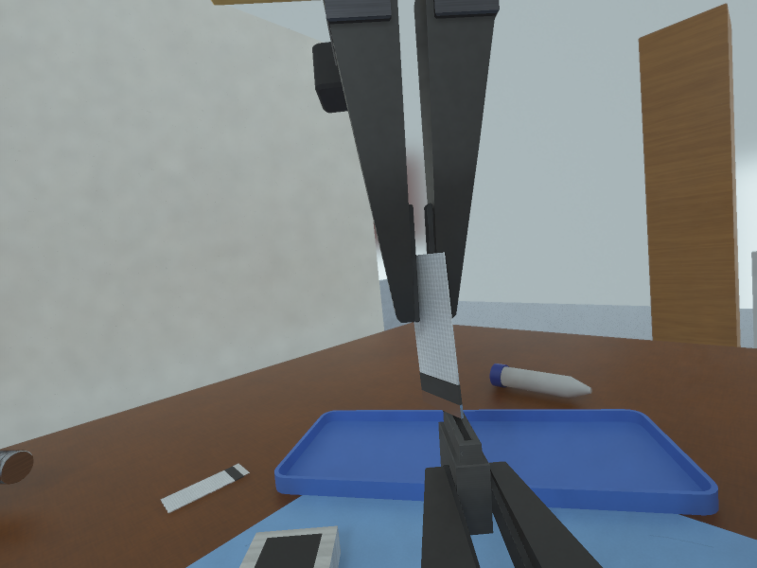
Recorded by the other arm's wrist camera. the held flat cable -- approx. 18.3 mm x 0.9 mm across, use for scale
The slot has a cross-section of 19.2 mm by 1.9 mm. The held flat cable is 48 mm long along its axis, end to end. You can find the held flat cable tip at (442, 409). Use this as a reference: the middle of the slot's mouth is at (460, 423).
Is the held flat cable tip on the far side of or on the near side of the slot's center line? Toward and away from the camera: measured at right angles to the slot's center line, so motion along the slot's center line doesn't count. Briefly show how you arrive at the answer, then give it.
Tip at (442, 409), slot at (460, 423)
Gap along the axis ≈ 1.0 mm
Pushed straight in, it lands at (442, 412)
Its miss has a component of 11.2 px to the far side
Scale that way ≈ 1.46 px/mm
Offset = 11.2 / 1.46 = 7.7 mm
=> Far side

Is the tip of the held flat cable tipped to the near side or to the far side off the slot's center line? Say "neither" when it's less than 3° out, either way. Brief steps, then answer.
If it were straight, the held flat cable would be seen about 67° from end-on
It's seen about 66° from end-on
Its back end leans 67 - 66 = 1° to the near side, so its tip points to the far side
=> neither

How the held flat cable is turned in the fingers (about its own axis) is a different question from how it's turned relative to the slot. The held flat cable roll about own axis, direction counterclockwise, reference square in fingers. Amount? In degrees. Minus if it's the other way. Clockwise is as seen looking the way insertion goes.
+30

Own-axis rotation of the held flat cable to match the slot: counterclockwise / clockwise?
Clockwise

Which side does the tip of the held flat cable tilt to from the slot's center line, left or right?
Right

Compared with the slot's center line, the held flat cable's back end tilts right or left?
Left
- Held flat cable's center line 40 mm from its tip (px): (427, 281)
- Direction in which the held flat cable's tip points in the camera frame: [0.12, 0.99, 0.08]
